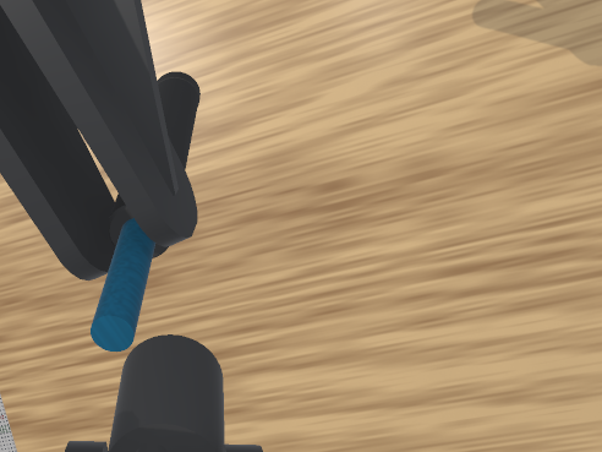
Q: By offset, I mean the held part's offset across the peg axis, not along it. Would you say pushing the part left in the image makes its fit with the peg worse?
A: No
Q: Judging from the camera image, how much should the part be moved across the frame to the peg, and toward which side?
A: 10.7 mm toward the left
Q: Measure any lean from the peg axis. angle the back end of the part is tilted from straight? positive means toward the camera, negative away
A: +6°
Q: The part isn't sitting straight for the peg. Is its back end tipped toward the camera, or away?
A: Toward
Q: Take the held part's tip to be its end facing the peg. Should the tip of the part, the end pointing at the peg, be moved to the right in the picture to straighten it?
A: Yes
